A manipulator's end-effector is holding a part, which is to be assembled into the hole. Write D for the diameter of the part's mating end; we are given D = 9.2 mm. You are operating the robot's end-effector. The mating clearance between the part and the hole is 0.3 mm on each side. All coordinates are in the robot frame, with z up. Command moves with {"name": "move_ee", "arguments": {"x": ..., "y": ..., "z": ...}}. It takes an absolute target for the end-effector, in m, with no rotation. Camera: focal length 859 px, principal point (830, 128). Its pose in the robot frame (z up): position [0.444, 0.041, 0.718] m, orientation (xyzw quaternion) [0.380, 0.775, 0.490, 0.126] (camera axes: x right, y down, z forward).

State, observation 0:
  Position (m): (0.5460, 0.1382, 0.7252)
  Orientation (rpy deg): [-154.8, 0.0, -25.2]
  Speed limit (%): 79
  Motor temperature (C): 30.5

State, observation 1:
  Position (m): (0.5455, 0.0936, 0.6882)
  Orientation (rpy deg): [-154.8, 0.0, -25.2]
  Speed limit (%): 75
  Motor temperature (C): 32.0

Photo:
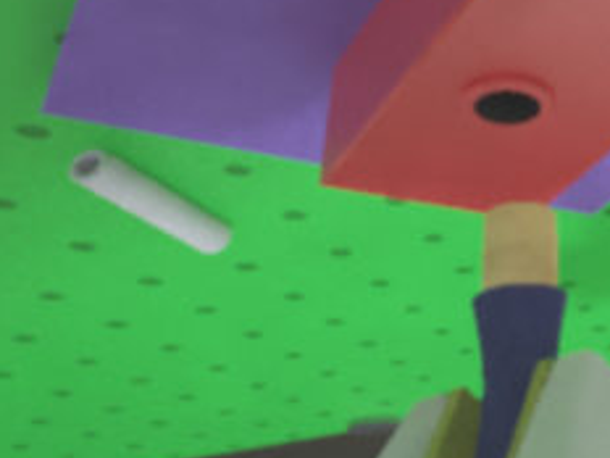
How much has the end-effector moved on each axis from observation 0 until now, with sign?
(-0.0005, -0.0446, -0.0370)
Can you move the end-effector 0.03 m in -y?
{"name": "move_ee", "arguments": {"x": 0.5455, "y": 0.0636, "z": 0.6882}}
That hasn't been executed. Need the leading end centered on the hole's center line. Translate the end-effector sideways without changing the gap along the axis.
{"name": "move_ee", "arguments": {"x": 0.5503, "y": 0.0940, "z": 0.6882}}
